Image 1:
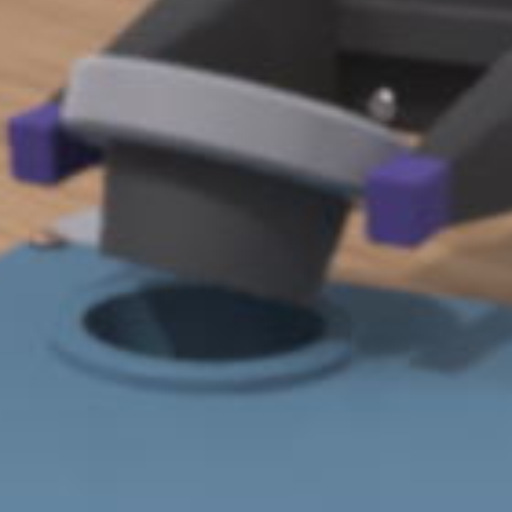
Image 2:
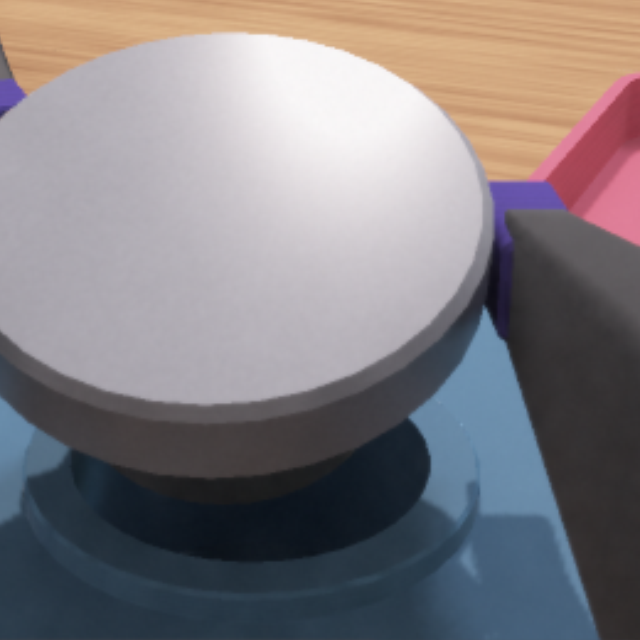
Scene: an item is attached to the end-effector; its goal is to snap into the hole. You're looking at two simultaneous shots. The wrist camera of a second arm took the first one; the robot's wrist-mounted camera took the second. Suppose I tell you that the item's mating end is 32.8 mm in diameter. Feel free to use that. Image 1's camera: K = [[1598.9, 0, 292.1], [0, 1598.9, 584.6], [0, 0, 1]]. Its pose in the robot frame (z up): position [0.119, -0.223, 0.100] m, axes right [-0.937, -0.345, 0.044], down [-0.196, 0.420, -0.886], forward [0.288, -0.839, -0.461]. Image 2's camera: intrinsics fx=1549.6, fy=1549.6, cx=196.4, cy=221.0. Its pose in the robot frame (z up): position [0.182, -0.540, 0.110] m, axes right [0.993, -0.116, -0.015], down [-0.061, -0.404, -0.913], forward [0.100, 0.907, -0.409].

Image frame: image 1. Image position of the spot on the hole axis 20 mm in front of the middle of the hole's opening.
[207, 174]
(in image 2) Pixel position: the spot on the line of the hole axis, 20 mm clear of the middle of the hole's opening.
[249, 260]
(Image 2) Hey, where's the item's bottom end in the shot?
[227, 373]
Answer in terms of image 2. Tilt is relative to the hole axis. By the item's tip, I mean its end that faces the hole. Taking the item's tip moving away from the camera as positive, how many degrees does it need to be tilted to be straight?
-20.9°
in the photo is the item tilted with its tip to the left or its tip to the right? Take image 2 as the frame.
right
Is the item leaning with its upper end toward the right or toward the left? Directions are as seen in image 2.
Its upper end is leaning toward the left.
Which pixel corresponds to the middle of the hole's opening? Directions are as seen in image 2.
[249, 453]
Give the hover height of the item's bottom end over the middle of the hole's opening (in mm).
6.7 mm
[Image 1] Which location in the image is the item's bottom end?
[206, 281]
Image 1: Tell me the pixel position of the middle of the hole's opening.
[204, 321]
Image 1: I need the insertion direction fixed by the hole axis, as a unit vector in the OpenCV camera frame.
[-0.04, 0.89, 0.46]
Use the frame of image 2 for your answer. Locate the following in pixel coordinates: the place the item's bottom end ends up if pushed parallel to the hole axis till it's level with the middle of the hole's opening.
[227, 435]
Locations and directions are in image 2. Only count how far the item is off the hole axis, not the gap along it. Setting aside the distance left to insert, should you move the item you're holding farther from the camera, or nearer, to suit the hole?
Nearer
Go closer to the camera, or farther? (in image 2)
Closer.
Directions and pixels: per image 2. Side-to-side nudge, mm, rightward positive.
2.1 mm
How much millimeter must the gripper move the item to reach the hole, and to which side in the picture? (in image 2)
2.1 mm to the right
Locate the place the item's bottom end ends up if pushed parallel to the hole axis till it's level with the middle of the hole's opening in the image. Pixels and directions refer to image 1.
[205, 330]
